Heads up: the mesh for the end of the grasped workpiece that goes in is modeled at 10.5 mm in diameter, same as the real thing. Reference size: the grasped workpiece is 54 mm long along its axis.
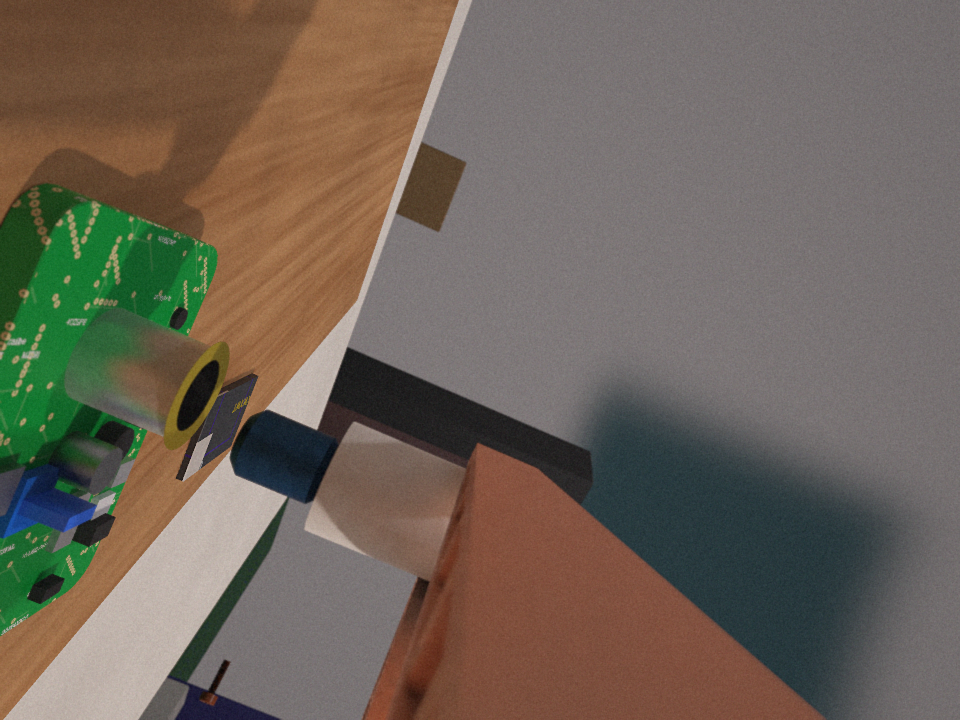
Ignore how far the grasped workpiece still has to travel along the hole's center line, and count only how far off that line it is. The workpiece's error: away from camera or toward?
Away from the camera.
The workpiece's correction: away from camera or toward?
Toward the camera.
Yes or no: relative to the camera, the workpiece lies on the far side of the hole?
Yes
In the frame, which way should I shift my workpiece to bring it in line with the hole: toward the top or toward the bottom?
top
